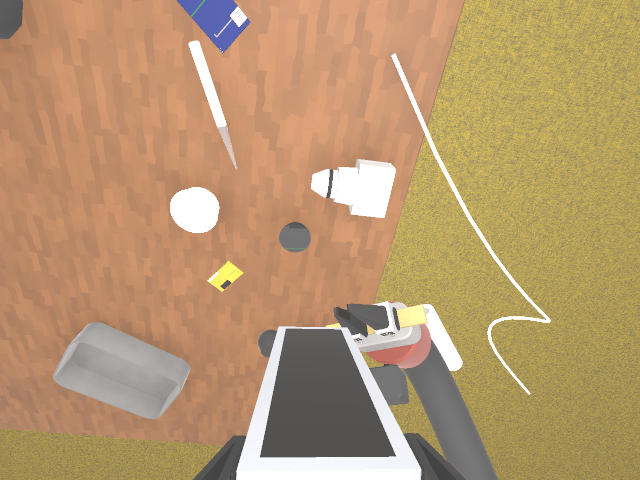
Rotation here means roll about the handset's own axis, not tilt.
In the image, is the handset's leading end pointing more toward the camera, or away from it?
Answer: away

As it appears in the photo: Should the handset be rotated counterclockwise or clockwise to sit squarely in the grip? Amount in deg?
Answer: counterclockwise, 2°

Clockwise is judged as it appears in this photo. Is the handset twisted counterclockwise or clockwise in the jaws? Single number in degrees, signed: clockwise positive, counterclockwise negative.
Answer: 2
